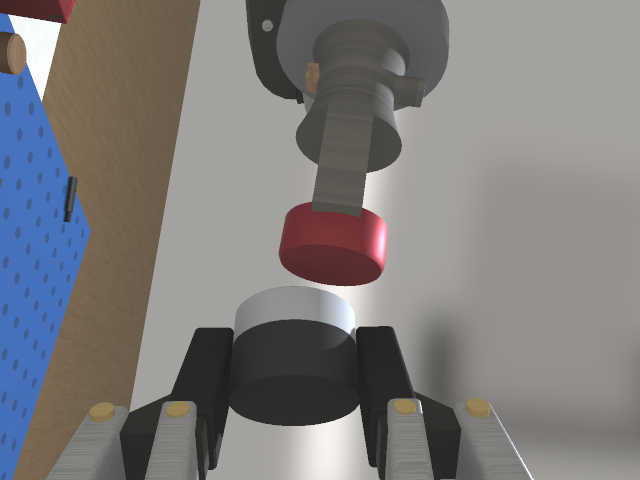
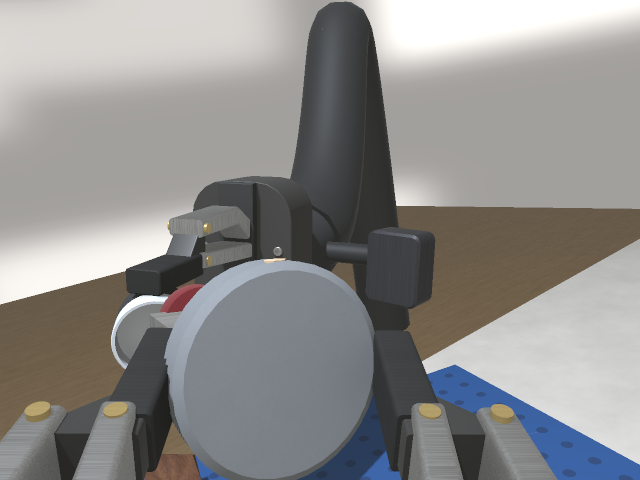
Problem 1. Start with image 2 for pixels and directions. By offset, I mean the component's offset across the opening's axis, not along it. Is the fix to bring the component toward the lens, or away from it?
Away from the lens, 10 mm.
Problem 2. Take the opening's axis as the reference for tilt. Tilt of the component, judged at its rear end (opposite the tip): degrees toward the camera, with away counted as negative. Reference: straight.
9.6°
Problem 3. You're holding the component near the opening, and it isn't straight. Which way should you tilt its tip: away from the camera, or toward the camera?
toward
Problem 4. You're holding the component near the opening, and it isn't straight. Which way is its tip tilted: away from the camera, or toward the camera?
away
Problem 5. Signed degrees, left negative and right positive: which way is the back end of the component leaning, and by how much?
+13.0°
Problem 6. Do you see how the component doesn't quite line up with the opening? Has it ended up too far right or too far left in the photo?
It's ended up too far right.
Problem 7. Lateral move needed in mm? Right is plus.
-15 mm
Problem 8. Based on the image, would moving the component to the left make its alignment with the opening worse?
No
